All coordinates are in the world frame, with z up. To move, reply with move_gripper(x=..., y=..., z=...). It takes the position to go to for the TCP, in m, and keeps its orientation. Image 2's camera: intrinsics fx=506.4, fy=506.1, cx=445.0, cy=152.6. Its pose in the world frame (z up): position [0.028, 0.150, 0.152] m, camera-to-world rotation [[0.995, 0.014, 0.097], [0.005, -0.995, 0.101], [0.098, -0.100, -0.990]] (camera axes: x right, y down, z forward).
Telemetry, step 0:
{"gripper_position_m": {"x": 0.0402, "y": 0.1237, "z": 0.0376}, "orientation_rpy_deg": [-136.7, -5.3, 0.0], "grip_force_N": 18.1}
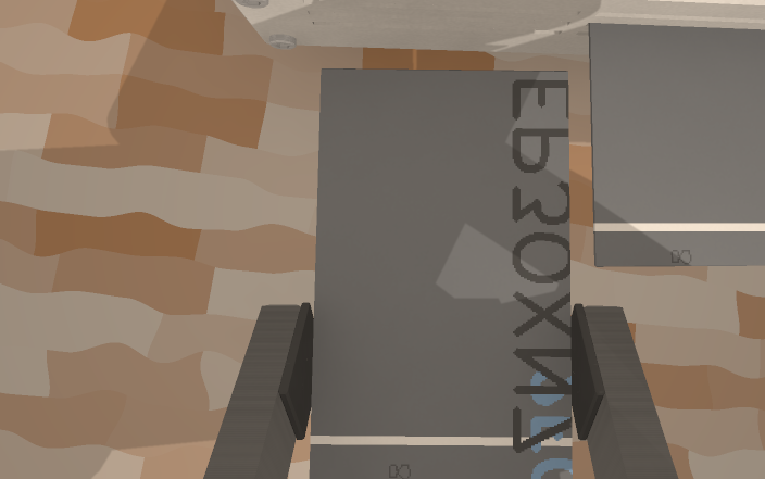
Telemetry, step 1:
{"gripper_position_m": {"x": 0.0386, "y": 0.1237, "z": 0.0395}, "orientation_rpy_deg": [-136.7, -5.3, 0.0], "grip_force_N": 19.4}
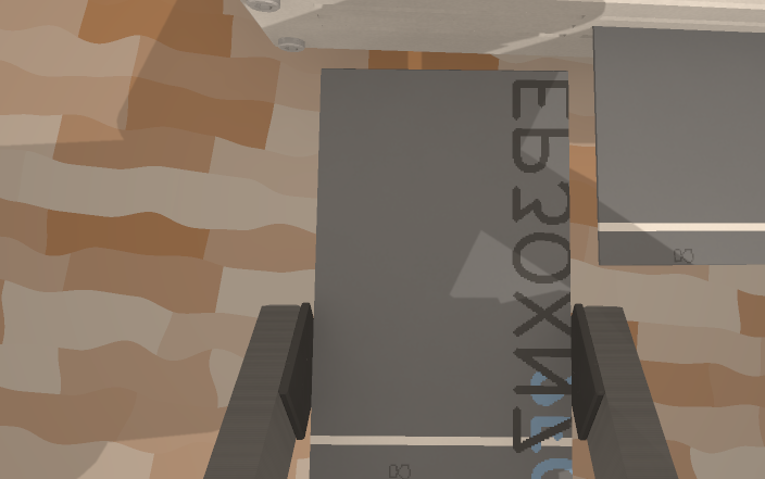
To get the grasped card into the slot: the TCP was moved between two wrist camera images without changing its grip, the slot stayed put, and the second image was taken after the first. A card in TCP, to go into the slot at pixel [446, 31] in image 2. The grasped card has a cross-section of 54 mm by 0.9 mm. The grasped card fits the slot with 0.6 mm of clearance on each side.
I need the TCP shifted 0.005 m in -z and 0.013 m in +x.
move_gripper(x=0.0516, y=0.1237, z=0.0345)

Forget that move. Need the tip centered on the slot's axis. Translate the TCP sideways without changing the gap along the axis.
move_gripper(x=0.0392, y=0.1237, z=0.0370)

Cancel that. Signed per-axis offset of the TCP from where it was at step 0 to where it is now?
{"x": -0.0016, "y": 0.0000, "z": 0.0019}
